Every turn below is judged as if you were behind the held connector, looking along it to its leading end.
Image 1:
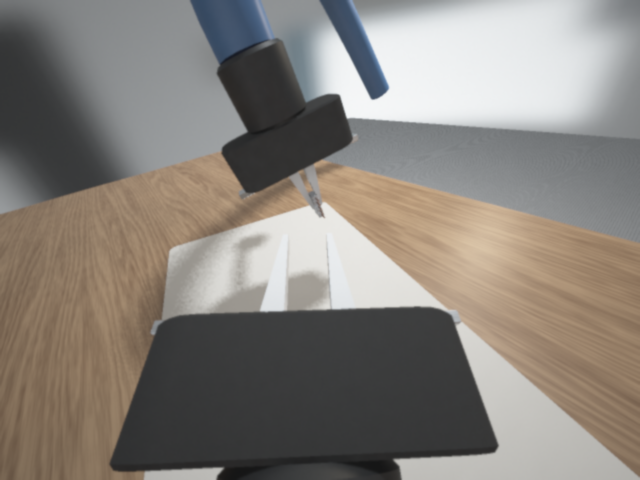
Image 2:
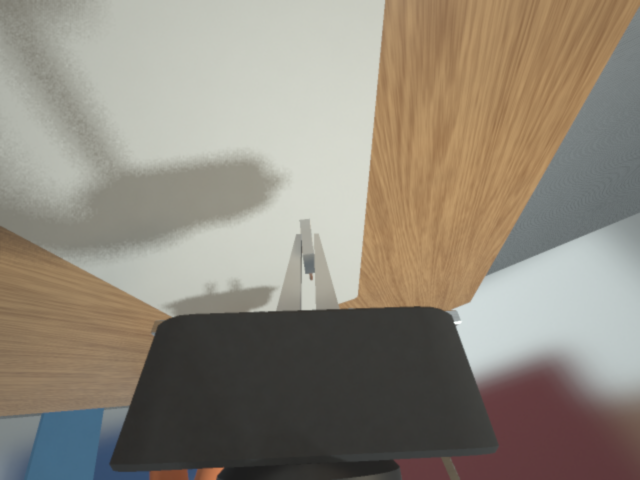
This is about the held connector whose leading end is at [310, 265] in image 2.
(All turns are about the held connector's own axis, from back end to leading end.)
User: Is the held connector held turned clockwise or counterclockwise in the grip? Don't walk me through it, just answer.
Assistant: Counterclockwise
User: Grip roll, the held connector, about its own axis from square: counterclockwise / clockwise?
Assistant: Counterclockwise
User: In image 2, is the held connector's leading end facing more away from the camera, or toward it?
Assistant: Away
